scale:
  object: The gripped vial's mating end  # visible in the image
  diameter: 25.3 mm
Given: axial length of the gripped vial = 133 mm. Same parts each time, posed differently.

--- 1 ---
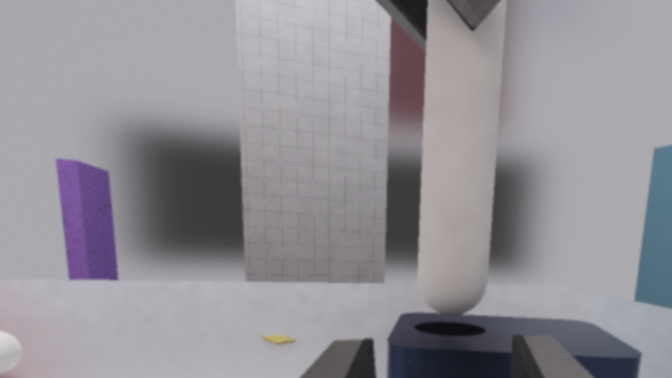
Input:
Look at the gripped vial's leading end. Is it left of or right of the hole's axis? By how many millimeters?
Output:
0.0 mm
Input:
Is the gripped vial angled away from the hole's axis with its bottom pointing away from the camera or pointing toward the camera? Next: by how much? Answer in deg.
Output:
0.0°
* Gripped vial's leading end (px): (450, 314)

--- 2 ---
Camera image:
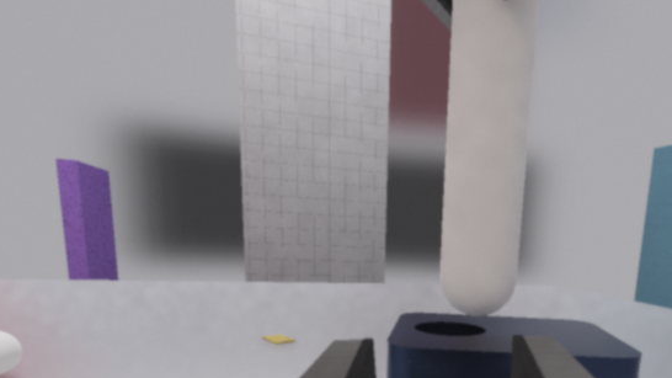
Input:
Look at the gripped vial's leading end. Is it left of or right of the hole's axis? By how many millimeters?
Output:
8.8 mm right
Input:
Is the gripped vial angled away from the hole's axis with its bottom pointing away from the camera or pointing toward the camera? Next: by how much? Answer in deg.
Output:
0.0°
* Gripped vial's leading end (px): (475, 315)

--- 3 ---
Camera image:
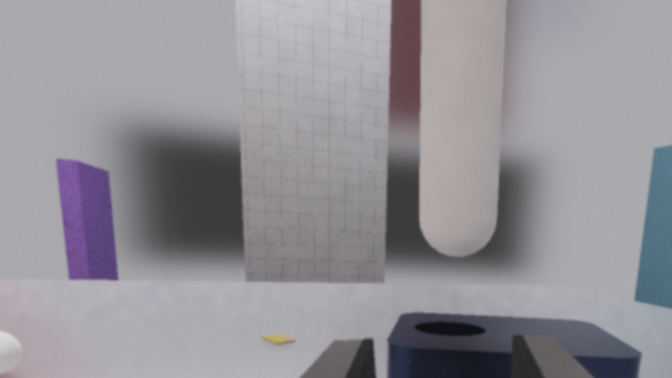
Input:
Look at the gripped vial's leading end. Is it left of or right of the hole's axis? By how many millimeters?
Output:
1.1 mm right
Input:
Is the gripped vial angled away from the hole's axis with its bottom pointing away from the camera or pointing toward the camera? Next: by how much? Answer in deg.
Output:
0.4° away
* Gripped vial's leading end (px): (457, 256)

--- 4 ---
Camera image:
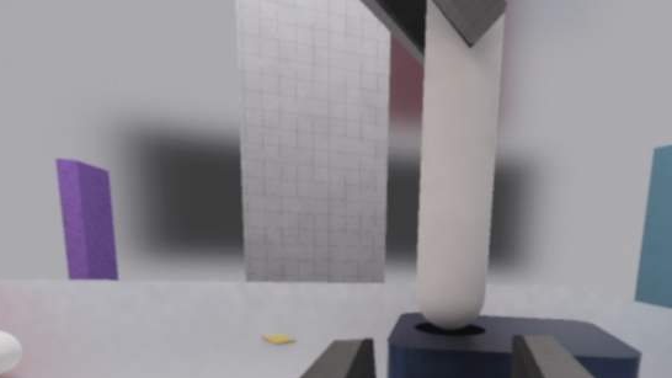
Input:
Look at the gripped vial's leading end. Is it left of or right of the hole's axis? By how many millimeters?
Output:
0.4 mm left
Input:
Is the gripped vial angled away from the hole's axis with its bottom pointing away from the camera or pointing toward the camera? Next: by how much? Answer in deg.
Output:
0.1° away
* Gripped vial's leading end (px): (449, 328)

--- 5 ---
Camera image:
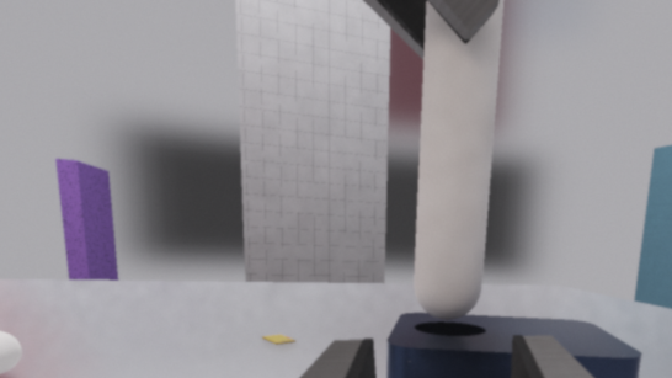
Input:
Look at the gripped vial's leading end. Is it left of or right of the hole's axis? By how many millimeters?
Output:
1.8 mm left
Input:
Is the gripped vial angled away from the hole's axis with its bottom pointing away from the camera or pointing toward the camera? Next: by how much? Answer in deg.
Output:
0.8° away
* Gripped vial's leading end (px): (445, 318)

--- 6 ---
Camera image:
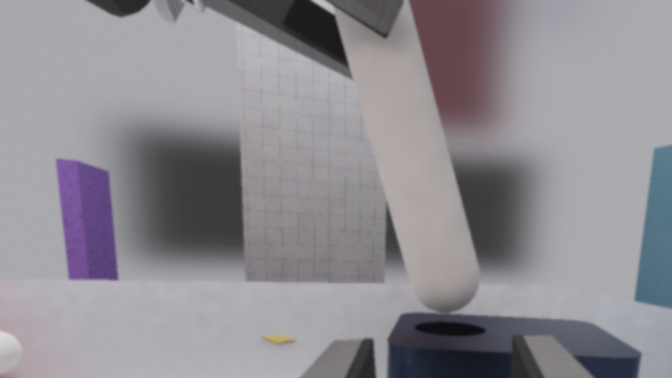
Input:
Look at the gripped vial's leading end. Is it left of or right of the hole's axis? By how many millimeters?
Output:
1.2 mm right
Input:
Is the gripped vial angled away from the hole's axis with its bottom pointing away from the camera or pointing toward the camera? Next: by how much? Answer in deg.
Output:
5.2° toward
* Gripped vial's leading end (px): (454, 310)

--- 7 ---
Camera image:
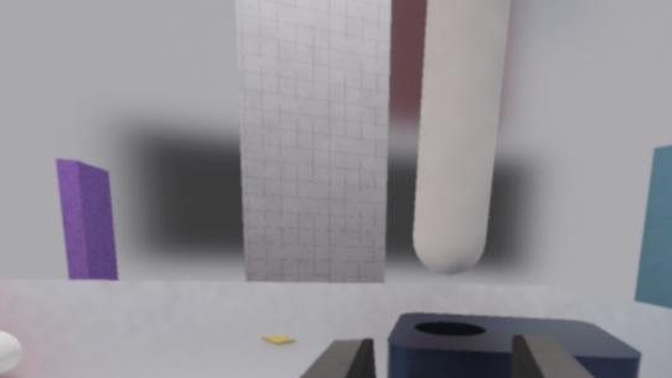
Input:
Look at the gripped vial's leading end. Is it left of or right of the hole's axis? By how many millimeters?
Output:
2.3 mm left
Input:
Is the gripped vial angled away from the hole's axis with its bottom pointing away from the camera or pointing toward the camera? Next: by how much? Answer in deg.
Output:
5.4° away
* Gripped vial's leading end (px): (446, 273)
